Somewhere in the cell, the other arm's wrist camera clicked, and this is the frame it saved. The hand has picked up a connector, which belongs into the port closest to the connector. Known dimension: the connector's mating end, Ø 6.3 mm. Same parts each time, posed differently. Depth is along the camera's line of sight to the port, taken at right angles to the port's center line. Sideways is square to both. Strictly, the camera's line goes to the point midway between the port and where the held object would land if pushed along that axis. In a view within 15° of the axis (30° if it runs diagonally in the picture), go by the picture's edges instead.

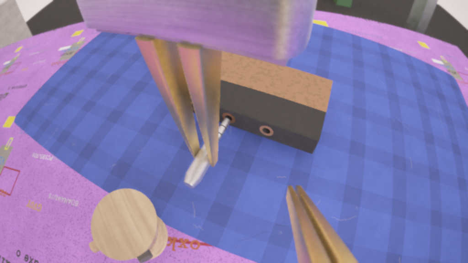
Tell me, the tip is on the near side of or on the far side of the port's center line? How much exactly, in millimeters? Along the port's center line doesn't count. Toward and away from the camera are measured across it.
0.0 mm

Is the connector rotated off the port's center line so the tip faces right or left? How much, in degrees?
0°
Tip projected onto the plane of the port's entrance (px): (228, 118)
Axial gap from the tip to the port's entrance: 2.2 mm

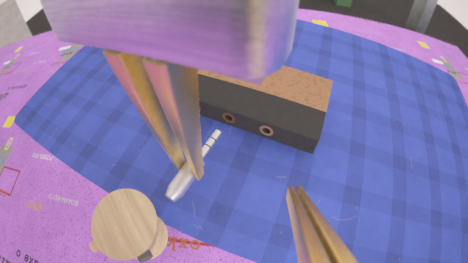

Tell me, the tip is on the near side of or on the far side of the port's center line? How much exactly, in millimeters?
2.9 mm to the near side

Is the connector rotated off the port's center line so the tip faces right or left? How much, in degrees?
5° right
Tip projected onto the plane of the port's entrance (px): (228, 115)
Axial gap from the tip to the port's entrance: 18.1 mm

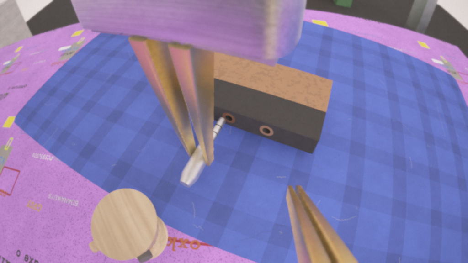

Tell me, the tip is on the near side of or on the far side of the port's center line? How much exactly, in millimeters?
1.7 mm to the far side

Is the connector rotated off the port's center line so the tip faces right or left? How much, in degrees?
1° left
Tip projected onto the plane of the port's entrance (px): (224, 116)
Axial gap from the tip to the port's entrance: 3.0 mm

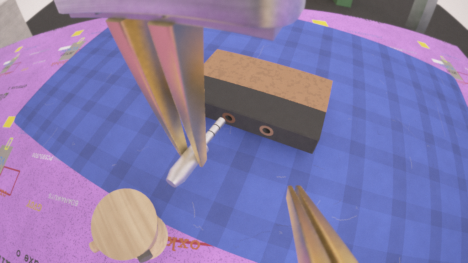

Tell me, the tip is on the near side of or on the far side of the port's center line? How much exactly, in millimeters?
10.2 mm to the near side

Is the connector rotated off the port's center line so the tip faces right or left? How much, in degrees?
6° right
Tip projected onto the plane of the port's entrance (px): (228, 109)
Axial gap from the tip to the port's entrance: 11.6 mm

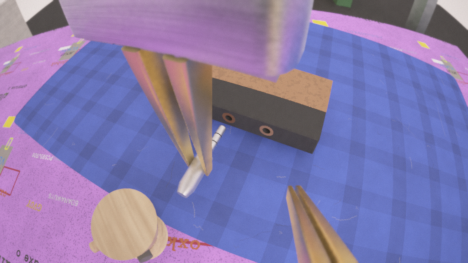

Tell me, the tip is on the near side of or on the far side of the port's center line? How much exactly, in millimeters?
0.0 mm

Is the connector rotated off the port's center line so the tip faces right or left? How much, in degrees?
0°
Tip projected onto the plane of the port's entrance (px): (228, 117)
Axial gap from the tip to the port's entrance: 10.8 mm

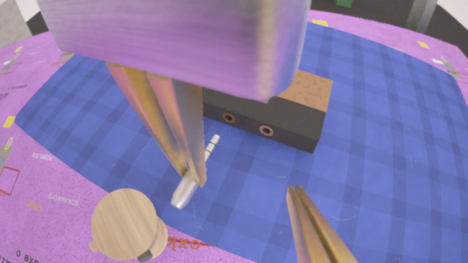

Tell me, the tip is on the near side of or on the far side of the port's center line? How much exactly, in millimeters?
0.0 mm

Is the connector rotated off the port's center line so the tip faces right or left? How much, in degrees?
0°
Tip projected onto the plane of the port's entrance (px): (228, 117)
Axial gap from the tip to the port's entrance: 20.7 mm

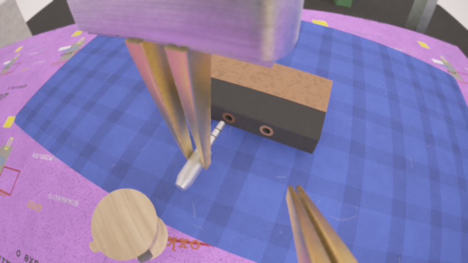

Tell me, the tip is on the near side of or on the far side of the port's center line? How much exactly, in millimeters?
1.1 mm to the far side

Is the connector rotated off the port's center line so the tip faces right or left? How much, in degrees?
2° right
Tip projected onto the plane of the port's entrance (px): (226, 117)
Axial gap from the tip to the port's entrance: 6.5 mm

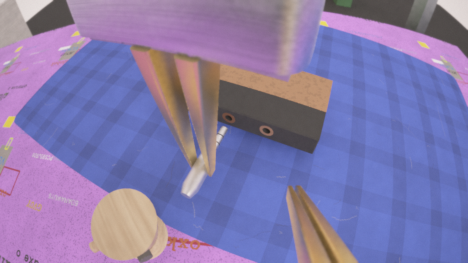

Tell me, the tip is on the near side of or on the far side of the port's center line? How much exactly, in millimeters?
1.1 mm to the far side

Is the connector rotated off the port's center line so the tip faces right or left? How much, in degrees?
0°
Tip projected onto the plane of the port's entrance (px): (230, 119)
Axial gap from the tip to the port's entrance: 9.9 mm
